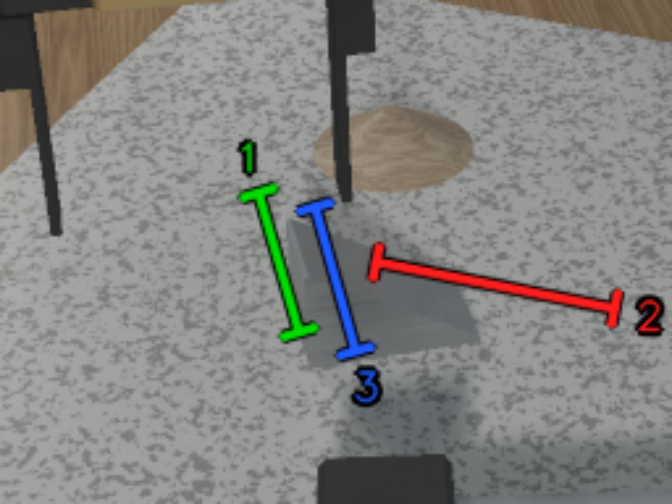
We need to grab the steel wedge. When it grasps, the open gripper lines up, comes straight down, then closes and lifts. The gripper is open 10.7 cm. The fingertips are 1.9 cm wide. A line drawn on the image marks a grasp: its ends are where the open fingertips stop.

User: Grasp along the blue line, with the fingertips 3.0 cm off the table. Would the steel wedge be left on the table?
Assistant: No.
